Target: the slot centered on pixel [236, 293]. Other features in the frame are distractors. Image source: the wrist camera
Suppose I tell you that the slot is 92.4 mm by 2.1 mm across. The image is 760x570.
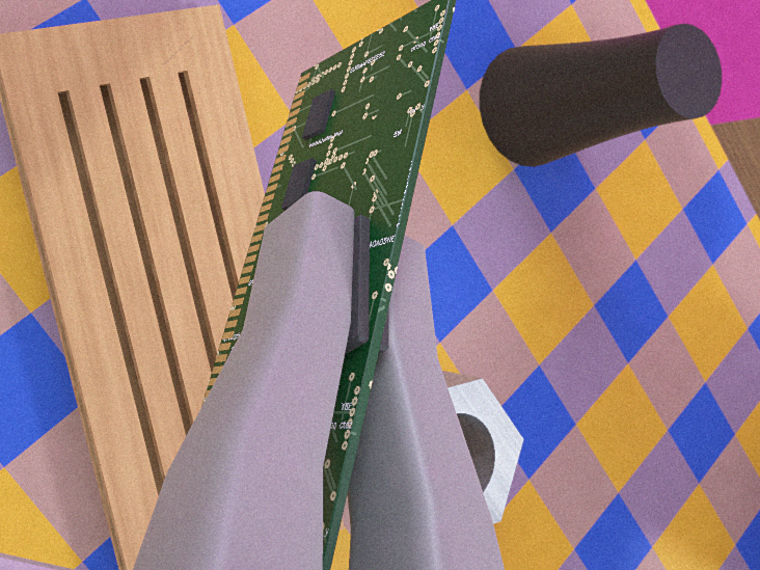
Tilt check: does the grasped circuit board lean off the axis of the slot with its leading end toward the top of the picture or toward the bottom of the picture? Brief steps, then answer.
Leading end at (238, 294)
30 mm back along its center line: (338, 271)
If it were straight, that would be at (315, 302)
The difference has a component of 34.1 px toward the top of the picture
At about 6.85 px/mm, that's 34.1 / 6.85 = 5.0 mm
Its tail end leans asin(5.0 / 30) = 10° that way, so its leading end points toward the bottom of the picture
Answer: down

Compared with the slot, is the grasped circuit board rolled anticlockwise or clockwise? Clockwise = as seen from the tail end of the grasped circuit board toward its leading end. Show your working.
Across its leading end, its midline runs from (160, 559) to (300, 85)
Matched to the slot, that would run from (310, 537) to (169, 56)
So it's rolled about 37° clockwise
Answer: clockwise

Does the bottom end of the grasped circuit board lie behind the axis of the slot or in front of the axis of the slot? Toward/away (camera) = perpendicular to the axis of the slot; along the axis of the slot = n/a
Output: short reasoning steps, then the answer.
Leading end at (238, 294), slot at (236, 293)
Gap along the axis ≈ 24.3 mm
Pushed straight in, it lands at (192, 289)
Its miss has a component of 43.4 px toward the viewer
Scale that way ≈ 4.72 px/mm
Offset = 43.4 / 4.72 = 9.2 mm
Answer: in front

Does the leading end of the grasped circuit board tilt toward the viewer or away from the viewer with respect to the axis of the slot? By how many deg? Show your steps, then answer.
Leading end at (238, 294)
30 mm back along its center line: (338, 271)
If it were straight, that would be at (315, 302)
The difference has a component of 21.2 px away from the viewer
At about 6.05 px/mm, that's 21.2 / 6.05 = 3.5 mm
Its tail end leans asin(3.5 / 30) = 7° that way, so its leading end points toward the viewer
Answer: 7° toward

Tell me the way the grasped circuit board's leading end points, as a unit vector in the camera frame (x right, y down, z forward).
[-0.60, 0.21, 0.77]

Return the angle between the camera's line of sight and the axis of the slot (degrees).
22
